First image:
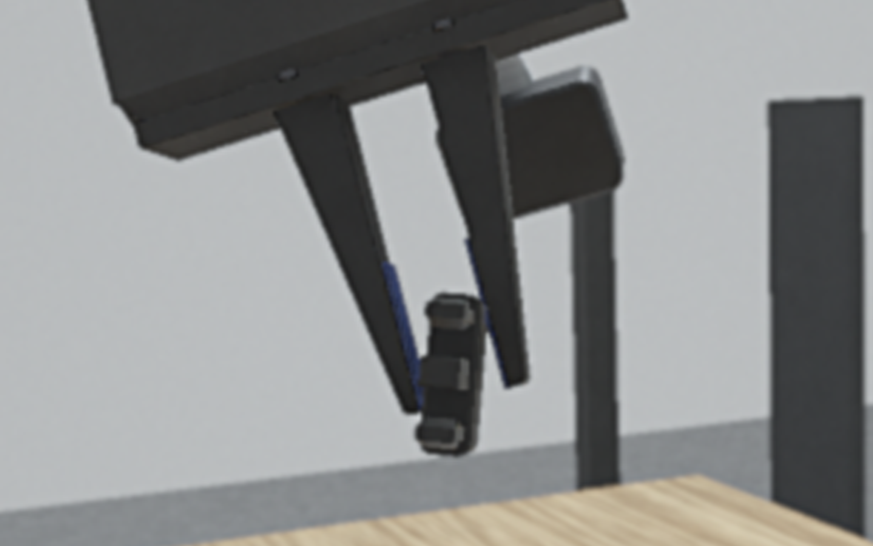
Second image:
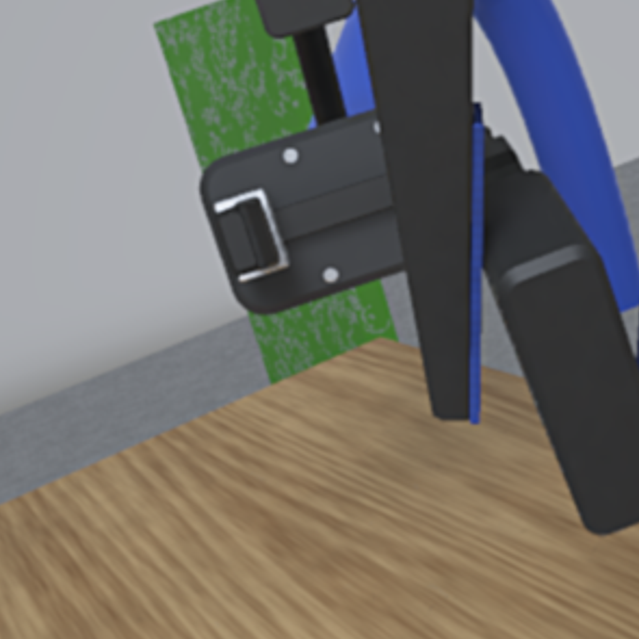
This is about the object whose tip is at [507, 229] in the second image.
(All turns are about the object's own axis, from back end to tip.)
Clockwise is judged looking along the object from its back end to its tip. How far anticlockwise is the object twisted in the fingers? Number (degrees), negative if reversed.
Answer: 19.8

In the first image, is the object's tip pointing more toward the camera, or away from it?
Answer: Toward

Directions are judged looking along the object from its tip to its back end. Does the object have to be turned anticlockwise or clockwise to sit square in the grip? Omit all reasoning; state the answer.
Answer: Anticlockwise

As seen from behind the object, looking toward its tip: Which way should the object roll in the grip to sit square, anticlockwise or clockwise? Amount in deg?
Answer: 19.8° clockwise
